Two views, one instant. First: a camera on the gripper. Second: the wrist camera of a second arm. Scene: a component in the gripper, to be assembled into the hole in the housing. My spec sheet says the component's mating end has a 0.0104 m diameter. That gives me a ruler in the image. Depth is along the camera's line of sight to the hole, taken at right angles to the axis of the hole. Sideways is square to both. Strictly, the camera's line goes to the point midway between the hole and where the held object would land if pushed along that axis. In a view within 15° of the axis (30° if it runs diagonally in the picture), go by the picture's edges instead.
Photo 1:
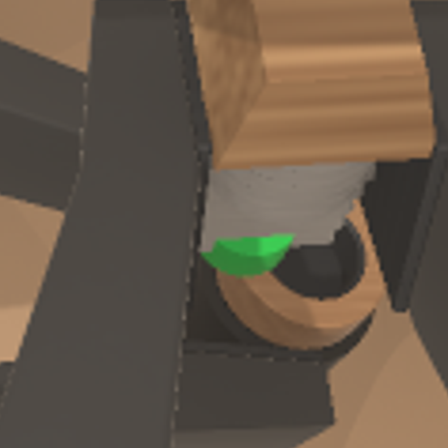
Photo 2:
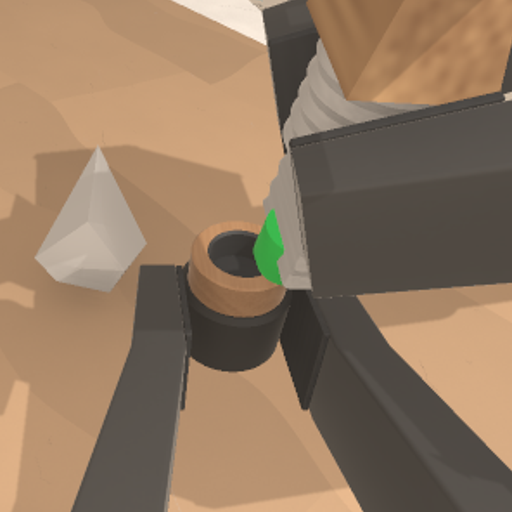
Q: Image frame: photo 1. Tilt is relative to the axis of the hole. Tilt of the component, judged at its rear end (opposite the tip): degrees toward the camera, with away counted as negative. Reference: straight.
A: 9.5°
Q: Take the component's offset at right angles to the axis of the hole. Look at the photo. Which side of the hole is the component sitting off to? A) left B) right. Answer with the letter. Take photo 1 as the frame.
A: A
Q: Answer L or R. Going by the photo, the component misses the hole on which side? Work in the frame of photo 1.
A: L
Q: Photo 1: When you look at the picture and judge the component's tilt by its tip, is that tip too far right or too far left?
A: The tip is too far right.
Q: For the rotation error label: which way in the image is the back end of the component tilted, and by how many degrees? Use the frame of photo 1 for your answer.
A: Left, 3.5°
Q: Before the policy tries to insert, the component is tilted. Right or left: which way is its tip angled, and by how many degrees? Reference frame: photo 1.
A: Right, 3.5 degrees
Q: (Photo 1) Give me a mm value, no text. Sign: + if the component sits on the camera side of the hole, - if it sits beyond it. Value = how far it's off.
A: 10
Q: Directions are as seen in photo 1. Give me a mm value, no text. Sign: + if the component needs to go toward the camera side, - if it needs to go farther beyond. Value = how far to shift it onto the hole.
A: -10
